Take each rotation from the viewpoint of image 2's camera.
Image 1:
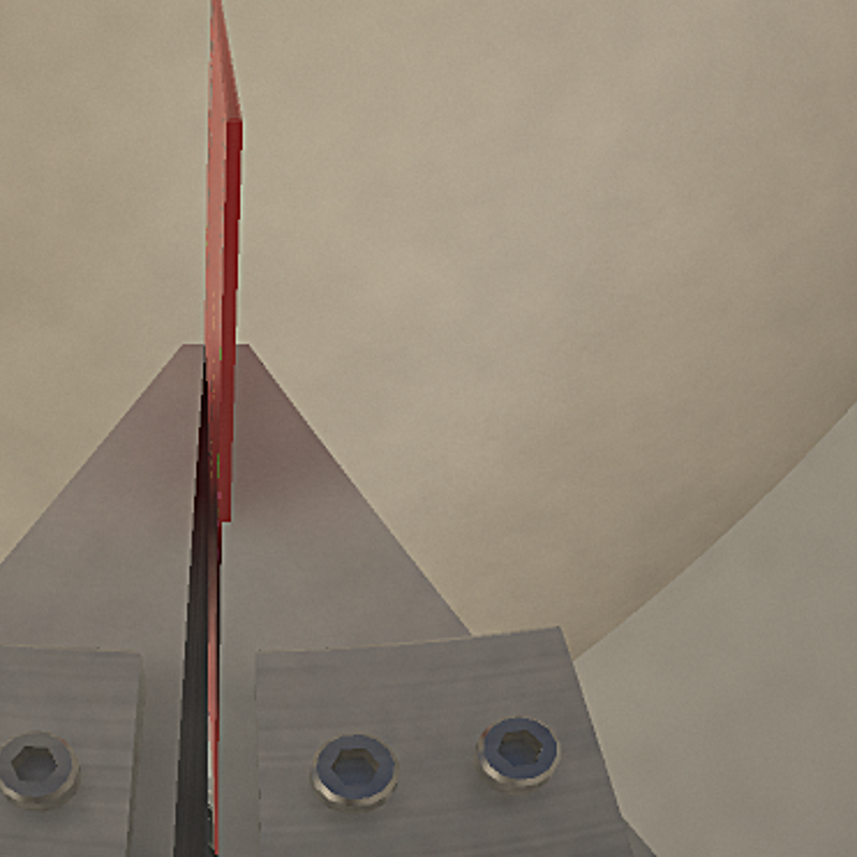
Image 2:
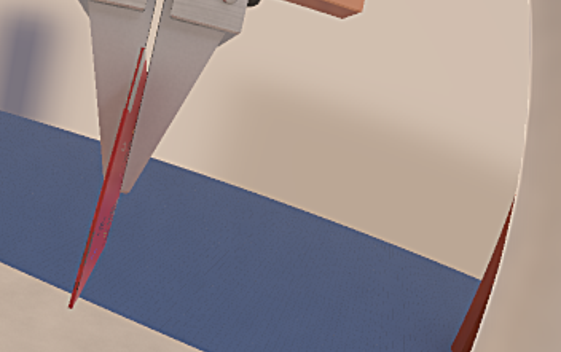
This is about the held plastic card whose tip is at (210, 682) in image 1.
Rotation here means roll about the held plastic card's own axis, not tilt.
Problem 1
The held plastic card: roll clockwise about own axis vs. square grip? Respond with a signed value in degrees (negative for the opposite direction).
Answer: 2

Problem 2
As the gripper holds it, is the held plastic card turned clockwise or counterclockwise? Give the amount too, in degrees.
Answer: Clockwise, 2°
